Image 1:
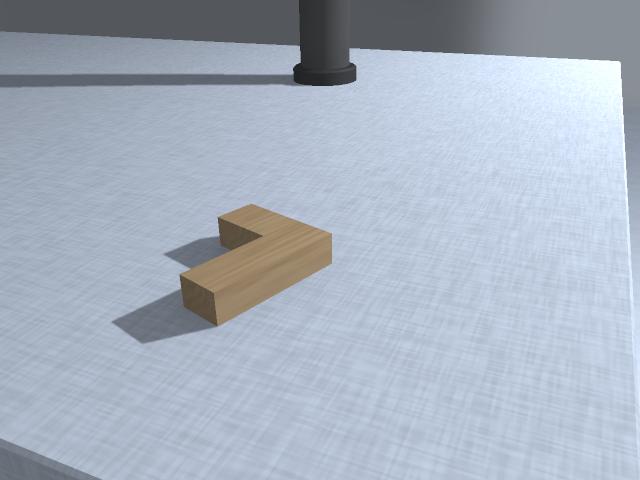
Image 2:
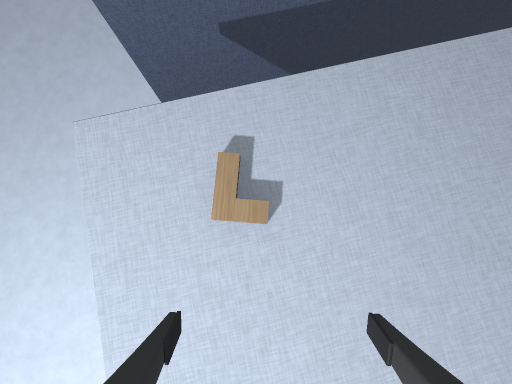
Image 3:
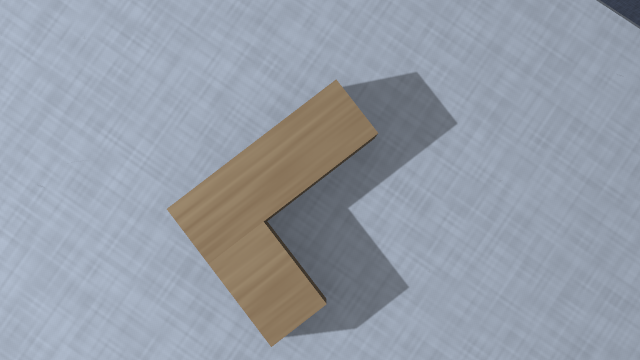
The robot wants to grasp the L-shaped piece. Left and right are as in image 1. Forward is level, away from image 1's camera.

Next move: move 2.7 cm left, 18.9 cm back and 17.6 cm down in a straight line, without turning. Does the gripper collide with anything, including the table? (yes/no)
no
